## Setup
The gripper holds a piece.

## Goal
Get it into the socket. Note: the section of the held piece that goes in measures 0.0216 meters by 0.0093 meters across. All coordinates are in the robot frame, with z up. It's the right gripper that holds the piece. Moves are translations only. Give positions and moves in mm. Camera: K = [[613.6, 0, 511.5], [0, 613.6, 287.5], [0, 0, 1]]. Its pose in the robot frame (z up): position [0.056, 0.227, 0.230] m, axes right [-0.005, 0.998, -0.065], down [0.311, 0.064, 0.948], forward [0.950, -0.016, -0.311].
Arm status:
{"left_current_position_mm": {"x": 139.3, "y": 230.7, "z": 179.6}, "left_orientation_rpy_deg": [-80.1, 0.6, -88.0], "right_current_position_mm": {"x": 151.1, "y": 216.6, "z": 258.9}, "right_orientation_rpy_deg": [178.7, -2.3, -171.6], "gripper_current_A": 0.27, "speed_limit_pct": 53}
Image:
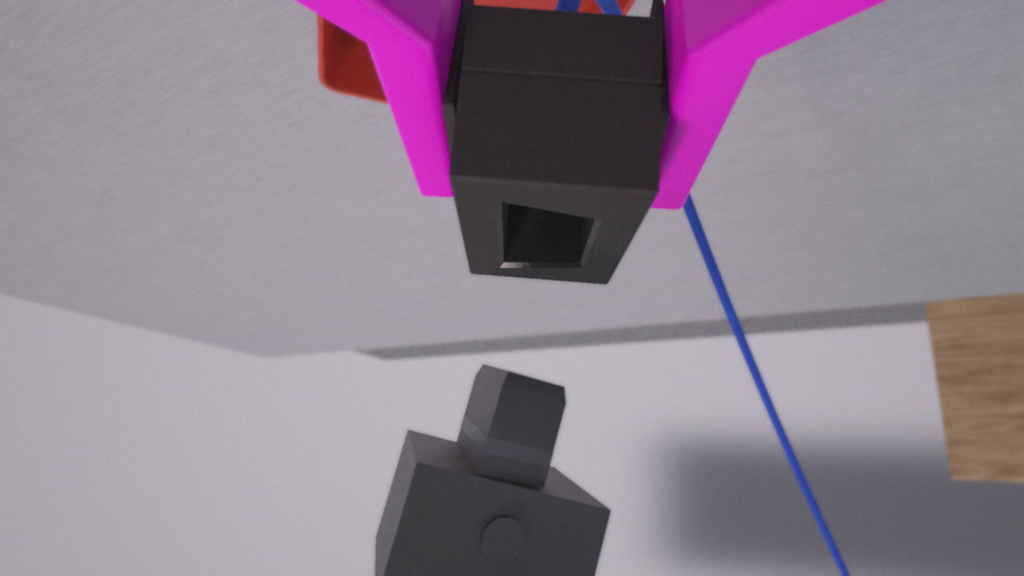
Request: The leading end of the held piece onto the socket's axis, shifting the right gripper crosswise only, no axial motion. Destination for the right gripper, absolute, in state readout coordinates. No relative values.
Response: {"x": 146.3, "y": 218.3, "z": 259.1}
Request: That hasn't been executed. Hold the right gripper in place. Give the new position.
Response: {"x": 151.1, "y": 216.6, "z": 258.9}
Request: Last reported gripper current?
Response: 0.27 A
